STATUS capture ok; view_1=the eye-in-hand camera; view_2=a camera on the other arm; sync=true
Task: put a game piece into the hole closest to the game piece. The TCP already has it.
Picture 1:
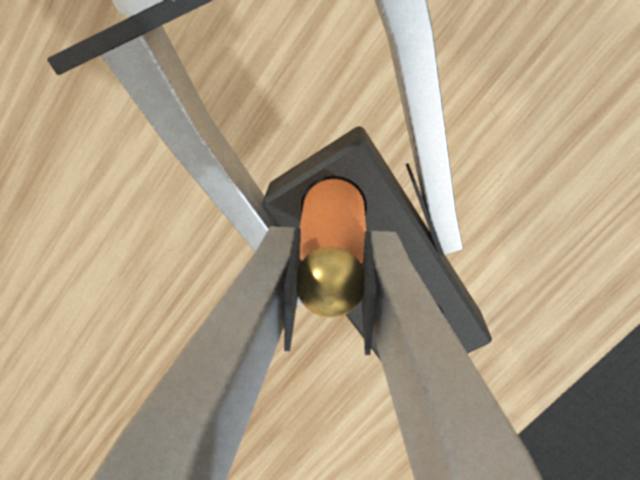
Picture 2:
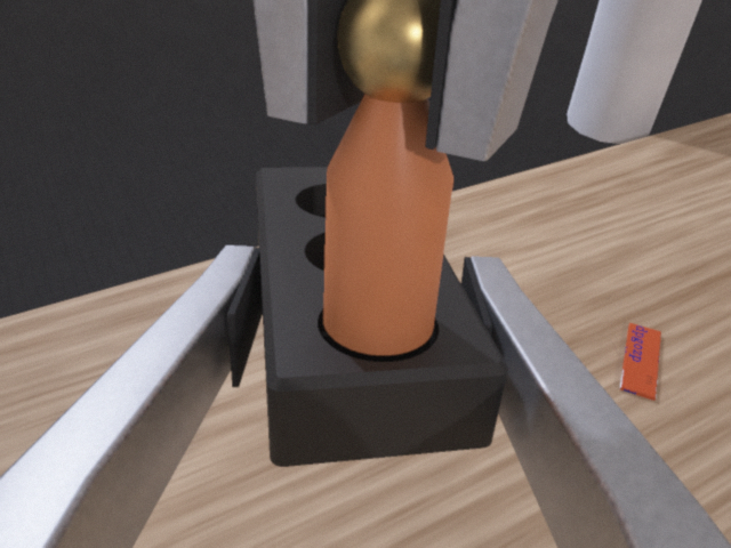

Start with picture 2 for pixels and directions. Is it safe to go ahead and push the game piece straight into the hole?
Yes. It's lined up and straight, so push it straight in.
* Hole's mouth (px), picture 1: x=333, y=207
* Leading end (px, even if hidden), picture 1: x=333, y=207
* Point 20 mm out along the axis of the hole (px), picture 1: x=332, y=230
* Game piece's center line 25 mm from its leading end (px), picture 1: x=332, y=237
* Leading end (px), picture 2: x=378, y=322
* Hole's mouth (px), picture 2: x=378, y=323
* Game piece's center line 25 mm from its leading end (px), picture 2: x=387, y=206
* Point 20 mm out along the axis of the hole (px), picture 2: x=385, y=232
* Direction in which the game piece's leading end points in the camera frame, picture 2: [-0.05, 0.86, 0.51]
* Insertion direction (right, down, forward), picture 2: [-0.05, 0.86, 0.51]
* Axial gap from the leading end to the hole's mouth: 0.0002 m
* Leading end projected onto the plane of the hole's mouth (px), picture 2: x=378, y=323
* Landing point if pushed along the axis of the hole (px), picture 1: x=333, y=207
